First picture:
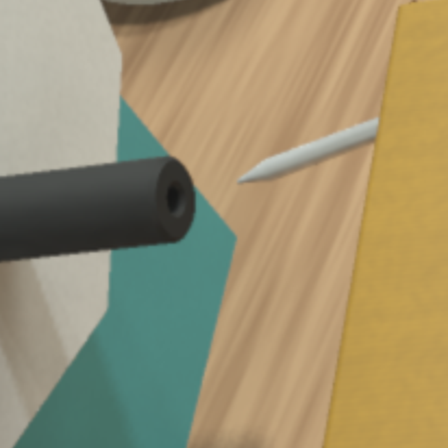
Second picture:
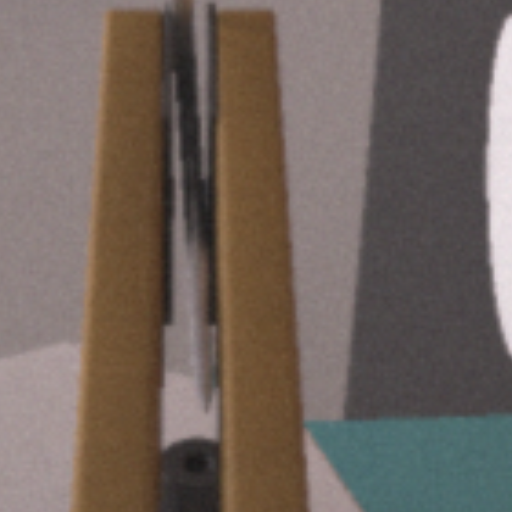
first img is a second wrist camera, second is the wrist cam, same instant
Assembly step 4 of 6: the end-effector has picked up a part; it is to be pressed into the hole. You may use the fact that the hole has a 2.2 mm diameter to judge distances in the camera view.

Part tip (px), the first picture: (237, 182)
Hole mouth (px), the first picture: (176, 198)
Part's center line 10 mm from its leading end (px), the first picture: (353, 138)
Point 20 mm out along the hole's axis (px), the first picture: (416, 170)
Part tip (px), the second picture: (206, 413)
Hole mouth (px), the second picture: (197, 461)
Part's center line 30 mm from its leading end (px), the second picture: (187, 88)
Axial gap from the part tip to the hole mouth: 4.5 mm
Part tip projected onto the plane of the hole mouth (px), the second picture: (206, 449)
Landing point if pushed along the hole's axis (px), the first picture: (185, 188)

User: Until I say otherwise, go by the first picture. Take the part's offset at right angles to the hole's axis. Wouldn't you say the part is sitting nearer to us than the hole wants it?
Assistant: No

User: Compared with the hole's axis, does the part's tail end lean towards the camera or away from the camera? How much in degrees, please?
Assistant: Away, 6.0°

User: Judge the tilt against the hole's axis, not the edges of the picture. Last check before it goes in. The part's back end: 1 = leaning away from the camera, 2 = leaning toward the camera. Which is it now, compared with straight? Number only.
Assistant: 1

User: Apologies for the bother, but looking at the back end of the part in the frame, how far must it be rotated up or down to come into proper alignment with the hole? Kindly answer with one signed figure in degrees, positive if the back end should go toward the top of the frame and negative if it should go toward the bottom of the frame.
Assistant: -13.4°

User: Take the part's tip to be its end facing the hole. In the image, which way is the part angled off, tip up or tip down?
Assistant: Tip down
